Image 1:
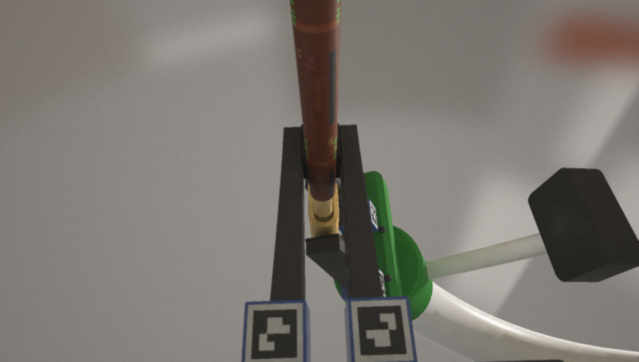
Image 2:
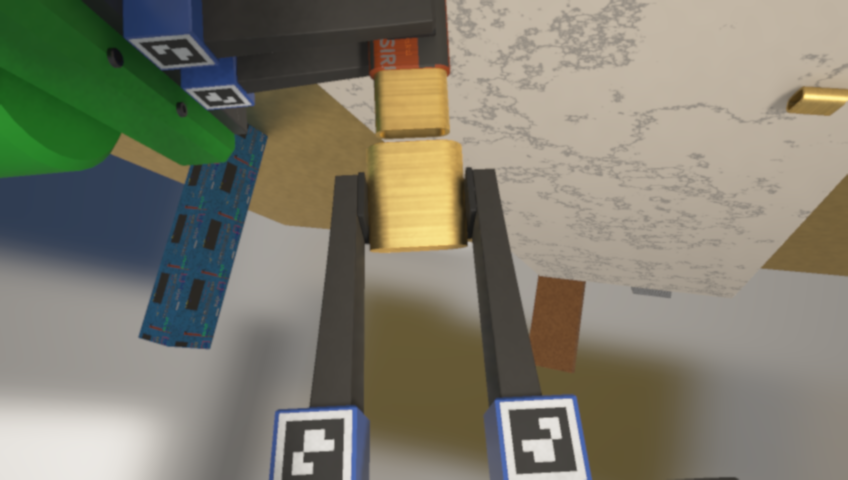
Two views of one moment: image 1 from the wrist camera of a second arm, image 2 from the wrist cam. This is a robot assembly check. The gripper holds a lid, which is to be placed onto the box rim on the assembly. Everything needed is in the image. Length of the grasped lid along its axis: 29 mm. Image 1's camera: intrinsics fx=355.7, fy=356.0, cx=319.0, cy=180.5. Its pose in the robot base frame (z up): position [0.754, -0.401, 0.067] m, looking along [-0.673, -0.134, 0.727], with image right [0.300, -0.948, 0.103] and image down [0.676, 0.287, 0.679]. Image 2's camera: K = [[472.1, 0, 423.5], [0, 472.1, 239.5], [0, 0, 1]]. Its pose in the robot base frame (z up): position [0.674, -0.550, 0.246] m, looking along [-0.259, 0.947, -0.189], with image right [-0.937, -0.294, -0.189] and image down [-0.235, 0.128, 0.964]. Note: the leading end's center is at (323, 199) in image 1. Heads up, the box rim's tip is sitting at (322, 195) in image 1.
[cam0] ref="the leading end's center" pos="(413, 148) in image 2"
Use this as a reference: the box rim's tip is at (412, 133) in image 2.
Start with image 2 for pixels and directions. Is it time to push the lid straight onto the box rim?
Yes. It's lined up and straight, so push it straight on.
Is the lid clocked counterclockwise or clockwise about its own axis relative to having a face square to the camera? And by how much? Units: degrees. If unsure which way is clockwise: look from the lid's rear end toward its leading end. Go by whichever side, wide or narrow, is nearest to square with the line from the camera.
0°
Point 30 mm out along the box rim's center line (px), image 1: (323, 221)
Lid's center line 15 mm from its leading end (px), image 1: (323, 212)
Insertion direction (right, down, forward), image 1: [-0.03, -0.49, -0.87]
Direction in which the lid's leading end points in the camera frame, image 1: [-0.02, -0.49, -0.87]
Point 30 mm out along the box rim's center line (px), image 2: (417, 235)
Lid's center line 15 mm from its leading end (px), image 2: (416, 199)
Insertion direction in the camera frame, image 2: [-0.05, -0.99, 0.12]
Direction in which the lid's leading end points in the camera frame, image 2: [-0.05, -0.99, 0.12]
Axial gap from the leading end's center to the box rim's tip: 4.5 mm
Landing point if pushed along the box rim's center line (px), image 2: (413, 133)
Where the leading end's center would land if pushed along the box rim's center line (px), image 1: (322, 195)
